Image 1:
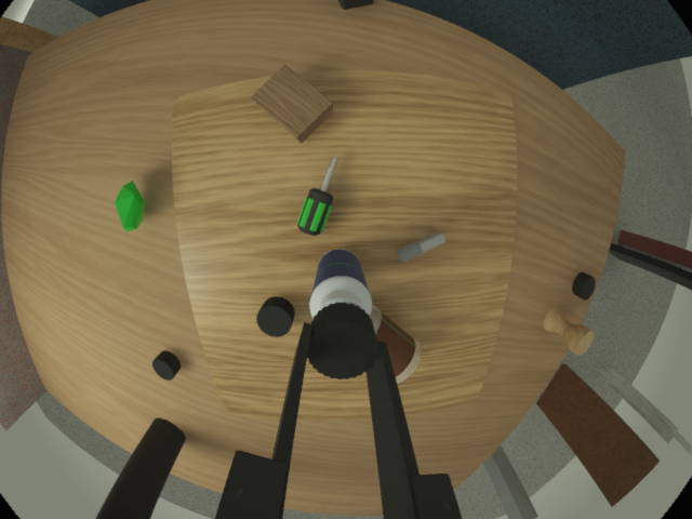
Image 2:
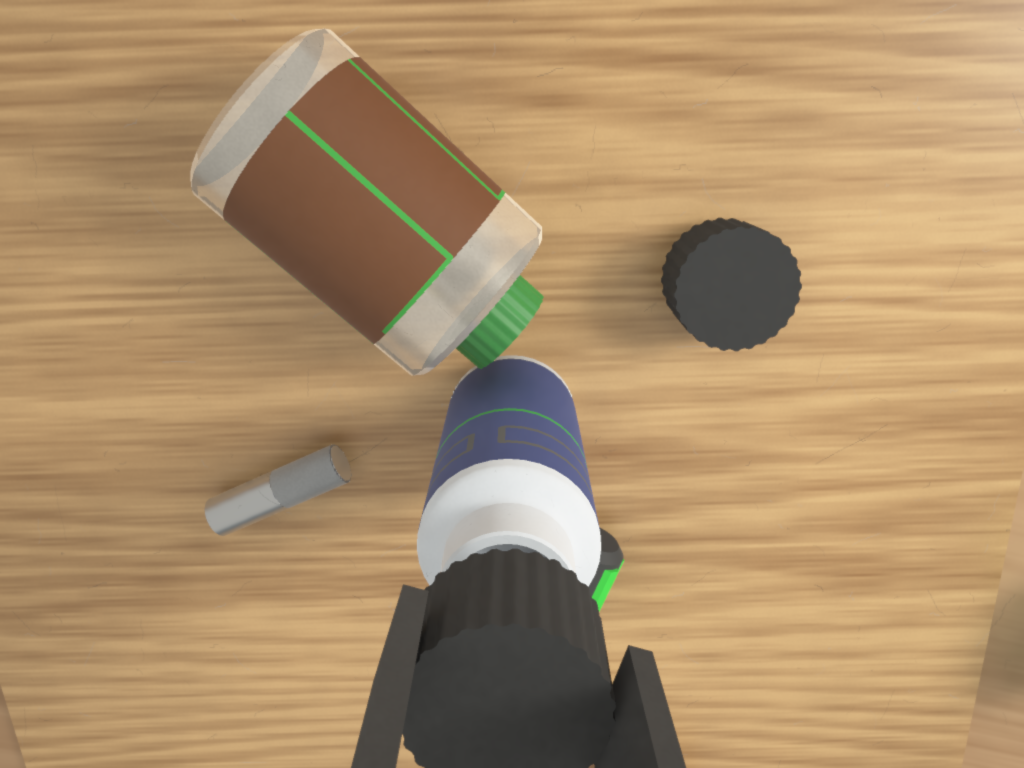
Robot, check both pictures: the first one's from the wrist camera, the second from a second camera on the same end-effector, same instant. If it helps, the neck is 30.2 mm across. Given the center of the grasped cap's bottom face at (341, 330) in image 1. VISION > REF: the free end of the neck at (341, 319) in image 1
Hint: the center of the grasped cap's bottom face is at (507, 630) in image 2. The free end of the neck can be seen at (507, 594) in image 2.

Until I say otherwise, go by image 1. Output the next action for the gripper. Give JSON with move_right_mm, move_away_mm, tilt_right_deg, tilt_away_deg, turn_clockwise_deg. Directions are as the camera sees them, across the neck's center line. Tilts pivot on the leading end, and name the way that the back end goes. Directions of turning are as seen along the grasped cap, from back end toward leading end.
{"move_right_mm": 0.1, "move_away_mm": -0.4, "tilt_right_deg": 0, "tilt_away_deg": 0, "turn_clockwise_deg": 0}

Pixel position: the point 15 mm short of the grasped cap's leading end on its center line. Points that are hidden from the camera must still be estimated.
(342, 344)

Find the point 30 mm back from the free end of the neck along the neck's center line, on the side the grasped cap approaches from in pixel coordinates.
(342, 346)

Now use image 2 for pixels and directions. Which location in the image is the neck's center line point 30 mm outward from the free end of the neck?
(505, 694)

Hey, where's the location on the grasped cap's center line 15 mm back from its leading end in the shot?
(506, 684)

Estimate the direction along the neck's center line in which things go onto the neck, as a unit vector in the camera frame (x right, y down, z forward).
[0.01, -0.33, 0.95]

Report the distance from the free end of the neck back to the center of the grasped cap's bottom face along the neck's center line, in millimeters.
12.7

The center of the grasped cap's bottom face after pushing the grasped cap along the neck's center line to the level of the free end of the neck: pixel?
(508, 593)

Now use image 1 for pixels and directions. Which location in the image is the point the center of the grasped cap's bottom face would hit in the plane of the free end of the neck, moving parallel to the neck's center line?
(341, 320)
